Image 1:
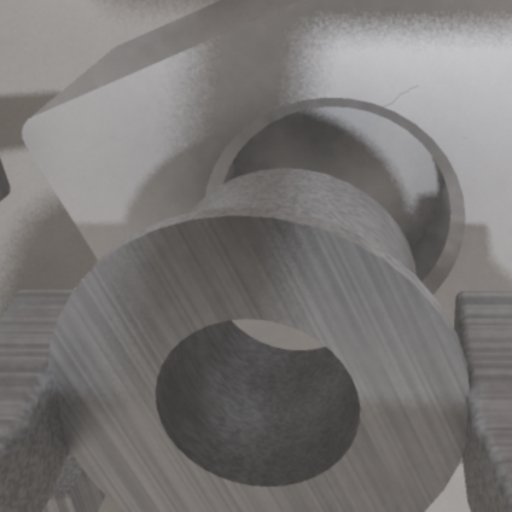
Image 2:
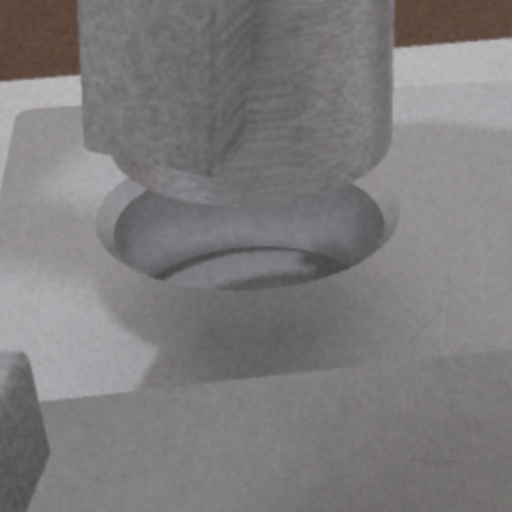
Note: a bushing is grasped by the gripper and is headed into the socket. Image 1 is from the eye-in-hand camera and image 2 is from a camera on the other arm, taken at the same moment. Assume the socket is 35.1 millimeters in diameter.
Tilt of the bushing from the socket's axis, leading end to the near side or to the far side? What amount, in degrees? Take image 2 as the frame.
far side, 3 degrees

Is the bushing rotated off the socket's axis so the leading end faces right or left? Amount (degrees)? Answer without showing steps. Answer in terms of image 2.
right, 1 degree

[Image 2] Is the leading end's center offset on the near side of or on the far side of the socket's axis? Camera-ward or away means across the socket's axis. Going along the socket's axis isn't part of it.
near side

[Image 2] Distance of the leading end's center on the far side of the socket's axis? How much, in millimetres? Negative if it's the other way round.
-5.6
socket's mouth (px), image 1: [334, 222]
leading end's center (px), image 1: [293, 282]
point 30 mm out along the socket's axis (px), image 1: [322, 336]
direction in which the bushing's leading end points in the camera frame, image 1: [0.06, -0.40, 0.91]
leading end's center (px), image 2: [253, 133]
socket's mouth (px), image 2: [250, 209]
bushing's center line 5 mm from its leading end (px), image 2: [250, 96]
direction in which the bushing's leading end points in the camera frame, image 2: [-0.02, 0.85, 0.52]
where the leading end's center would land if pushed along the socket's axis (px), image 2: [257, 230]
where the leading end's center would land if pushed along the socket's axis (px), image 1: [301, 237]

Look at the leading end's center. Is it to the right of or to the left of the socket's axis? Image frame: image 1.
left

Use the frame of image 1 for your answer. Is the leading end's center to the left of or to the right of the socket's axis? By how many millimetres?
left, 4.6 mm
